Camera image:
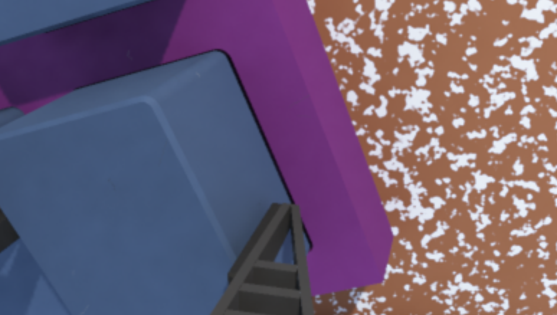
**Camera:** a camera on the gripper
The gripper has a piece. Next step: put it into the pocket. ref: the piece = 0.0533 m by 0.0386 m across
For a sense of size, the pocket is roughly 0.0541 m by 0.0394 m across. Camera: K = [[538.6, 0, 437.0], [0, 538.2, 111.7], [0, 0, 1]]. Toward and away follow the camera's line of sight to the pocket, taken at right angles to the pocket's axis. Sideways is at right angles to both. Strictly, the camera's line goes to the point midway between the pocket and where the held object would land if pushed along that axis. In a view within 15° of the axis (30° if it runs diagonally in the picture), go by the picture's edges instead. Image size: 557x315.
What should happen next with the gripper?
It's lined up and straight, so guide it straight in.
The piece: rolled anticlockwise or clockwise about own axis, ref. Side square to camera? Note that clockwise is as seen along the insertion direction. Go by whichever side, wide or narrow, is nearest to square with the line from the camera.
clockwise
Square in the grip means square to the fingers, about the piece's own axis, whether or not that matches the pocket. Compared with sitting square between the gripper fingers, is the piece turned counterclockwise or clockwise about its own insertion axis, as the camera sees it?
Counterclockwise
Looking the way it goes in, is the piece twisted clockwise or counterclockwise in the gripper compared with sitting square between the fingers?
It's twisted counterclockwise in the gripper.
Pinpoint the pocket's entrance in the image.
[198, 175]
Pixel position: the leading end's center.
[197, 174]
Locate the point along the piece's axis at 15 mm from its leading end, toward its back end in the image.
[163, 209]
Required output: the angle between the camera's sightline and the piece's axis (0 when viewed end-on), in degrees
39.0
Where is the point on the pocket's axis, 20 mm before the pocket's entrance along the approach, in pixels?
[151, 223]
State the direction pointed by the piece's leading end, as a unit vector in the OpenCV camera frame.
[0.06, -0.38, 0.92]
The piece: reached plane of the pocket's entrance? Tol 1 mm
yes
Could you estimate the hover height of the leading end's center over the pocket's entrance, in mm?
0.1
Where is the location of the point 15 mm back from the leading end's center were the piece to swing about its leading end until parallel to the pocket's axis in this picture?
[163, 209]
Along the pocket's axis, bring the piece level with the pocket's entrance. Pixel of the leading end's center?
[197, 174]
